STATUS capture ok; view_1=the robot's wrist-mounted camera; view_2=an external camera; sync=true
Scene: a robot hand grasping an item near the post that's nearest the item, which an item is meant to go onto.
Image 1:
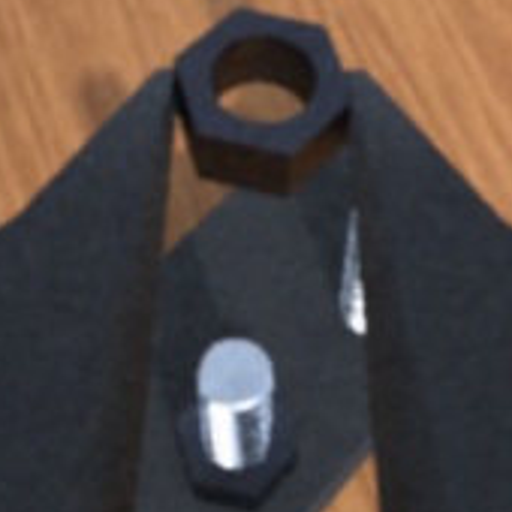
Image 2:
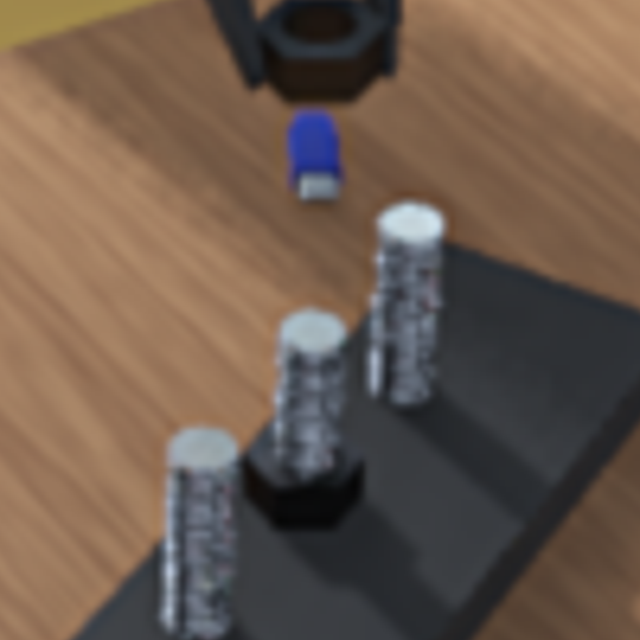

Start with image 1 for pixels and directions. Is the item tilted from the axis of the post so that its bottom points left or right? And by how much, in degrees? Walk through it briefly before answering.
Bottom at (259, 125)
10 mm back along its center line: (264, 78)
If it were straight, that would be at (260, 78)
The difference has a component of 3.9 px right
At about 8.44 px/mm, that's 3.9 / 8.44 = 0.5 mm
Its upper end leans asin(0.5 / 10) = 3° that way, so its bottom points left
Answer: Left, 3°
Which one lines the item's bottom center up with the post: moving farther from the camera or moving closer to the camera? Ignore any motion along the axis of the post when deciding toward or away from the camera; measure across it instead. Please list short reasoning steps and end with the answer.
Image 1: bottom at (259, 125), post at (235, 372)
Image 2: bottom at (319, 74), post at (312, 330)
Let g be the gap along the axis, d the offset away from image 1's camera, and s the offset to the right in image 1
s ≈ 3.7 mm
In image 1 it looks 29.4 mm out along the axis: 0.37 g + 0.93 d - 0.02 s = 29.4
In image 2 it looks 42.6 mm out along the axis: 0.8 g - 0.58 d - 0.17 s = 42.6
Solving: g = 59.8 mm, d = 7.9 mm
Answer: Closer
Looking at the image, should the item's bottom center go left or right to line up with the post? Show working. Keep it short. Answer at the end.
Bottom at (259, 125), post at (235, 372)
Gap along the axis ≈ 59.8 mm
Pushed straight on, it lands at (257, 326)
Its miss has a component of 23.2 px right
Scale that way ≈ 6.23 px/mm
Offset = 23.2 / 6.23 = 3.7 mm
Answer: Left
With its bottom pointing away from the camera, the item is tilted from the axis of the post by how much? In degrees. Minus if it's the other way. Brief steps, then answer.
If it were straight, the item would be seen about 33° from end-on
It's seen about 34° from end-on
Its upper end leans 34 - 33 = 1° farther from the camera, so its bottom points closer to the camera
Answer: -1
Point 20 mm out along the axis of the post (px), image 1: (233, 318)
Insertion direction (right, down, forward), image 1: [-0.01, 0.63, 0.78]
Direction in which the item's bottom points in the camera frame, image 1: [-0.06, 0.63, 0.77]
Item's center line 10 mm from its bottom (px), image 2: (319, 25)
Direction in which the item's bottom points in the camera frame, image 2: [-0.02, 0.85, 0.52]
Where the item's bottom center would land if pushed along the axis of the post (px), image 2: (302, 358)
